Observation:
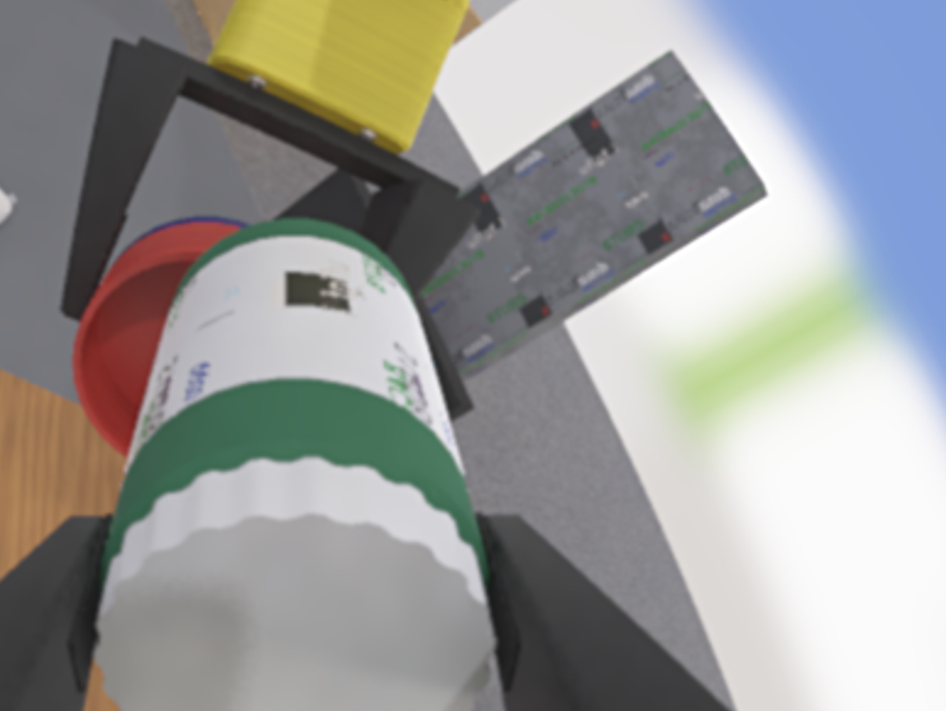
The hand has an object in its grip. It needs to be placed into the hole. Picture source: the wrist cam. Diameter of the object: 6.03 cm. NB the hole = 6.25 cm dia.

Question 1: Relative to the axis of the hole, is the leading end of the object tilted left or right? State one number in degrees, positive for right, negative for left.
0
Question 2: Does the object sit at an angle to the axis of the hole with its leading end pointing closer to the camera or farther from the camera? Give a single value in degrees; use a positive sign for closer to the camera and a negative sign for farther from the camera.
2
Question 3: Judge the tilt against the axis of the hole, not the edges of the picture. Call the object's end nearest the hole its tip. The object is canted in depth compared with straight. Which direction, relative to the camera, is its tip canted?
Toward the camera
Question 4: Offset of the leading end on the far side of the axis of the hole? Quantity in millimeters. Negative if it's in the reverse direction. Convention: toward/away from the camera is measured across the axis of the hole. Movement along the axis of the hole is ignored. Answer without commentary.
-17
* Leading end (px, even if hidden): [293, 333]
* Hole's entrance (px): [198, 374]
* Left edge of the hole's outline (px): [79, 361]
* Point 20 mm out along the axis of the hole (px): [190, 411]
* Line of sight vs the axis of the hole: 27 degrees
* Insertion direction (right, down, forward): [0.01, -0.53, 0.85]
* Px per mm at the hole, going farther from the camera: 3.5
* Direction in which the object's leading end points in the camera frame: [0.01, -0.57, 0.82]
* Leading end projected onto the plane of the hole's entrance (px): [293, 323]
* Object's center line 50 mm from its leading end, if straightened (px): [293, 436]
